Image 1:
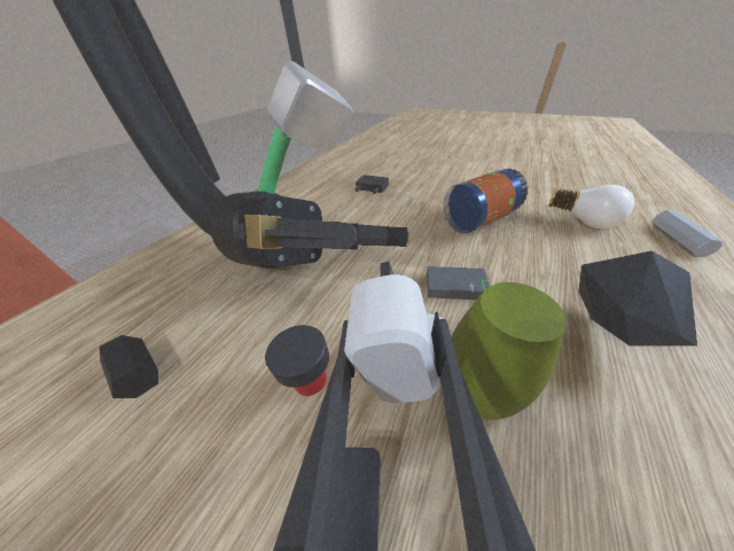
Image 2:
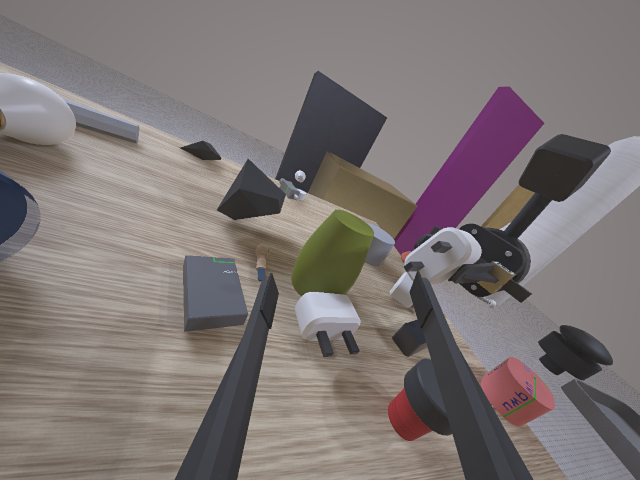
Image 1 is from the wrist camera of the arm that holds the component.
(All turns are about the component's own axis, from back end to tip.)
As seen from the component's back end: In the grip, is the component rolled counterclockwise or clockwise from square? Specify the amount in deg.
15° counterclockwise
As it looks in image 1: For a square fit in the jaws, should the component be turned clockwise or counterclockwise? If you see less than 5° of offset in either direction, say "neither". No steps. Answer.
clockwise
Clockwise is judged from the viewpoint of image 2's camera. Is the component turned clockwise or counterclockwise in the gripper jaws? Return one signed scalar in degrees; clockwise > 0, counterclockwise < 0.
+15
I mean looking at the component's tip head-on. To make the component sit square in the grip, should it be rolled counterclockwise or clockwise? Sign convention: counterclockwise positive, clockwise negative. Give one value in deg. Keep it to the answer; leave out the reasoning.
+15
